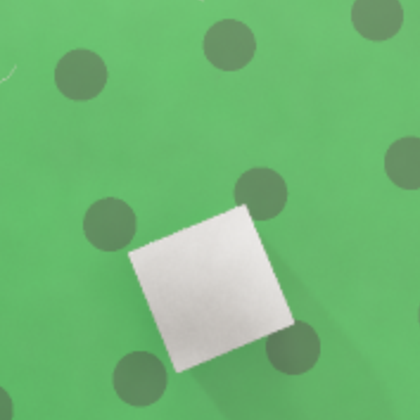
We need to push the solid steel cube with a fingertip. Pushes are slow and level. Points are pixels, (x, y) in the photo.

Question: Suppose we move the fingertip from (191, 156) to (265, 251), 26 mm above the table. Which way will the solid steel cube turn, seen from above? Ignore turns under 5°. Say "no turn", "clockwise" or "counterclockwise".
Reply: clockwise
